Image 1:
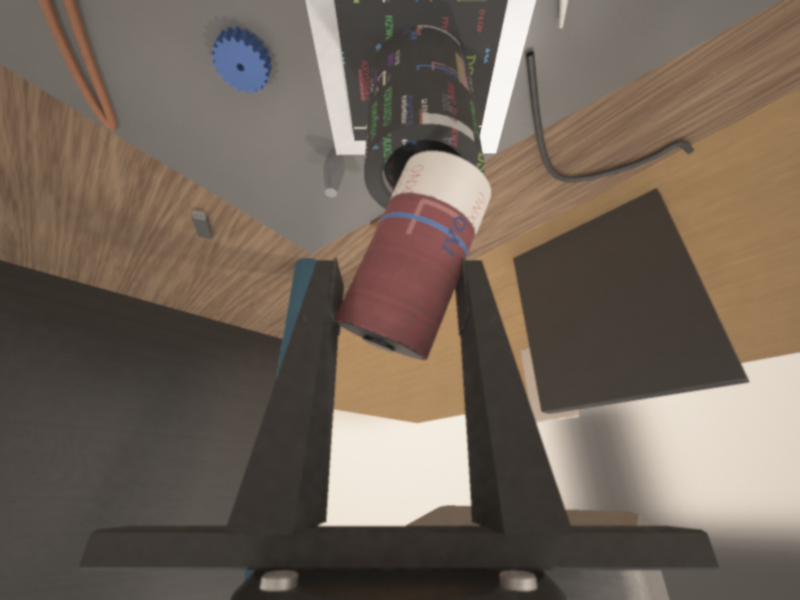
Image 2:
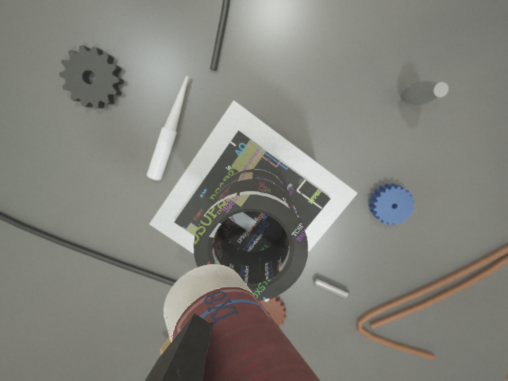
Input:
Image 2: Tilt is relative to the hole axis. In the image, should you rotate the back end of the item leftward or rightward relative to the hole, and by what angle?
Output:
Leftward, 26°

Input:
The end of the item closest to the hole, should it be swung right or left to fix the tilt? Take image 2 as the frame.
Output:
It should be swung right.

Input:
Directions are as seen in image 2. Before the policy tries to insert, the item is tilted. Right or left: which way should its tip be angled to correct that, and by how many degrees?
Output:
Right, 26 degrees

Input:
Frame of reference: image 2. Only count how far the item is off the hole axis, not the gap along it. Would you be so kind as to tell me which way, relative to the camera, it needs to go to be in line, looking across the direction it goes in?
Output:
Toward the camera

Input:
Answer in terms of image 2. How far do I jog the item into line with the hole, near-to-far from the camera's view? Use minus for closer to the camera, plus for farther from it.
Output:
-11 mm

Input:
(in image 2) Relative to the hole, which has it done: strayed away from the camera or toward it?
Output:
away

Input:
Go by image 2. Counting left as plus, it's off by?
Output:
12 mm

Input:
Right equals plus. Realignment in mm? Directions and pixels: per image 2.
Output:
12 mm

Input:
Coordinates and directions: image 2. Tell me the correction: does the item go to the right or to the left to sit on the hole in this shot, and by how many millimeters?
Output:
To the right, 12 millimeters
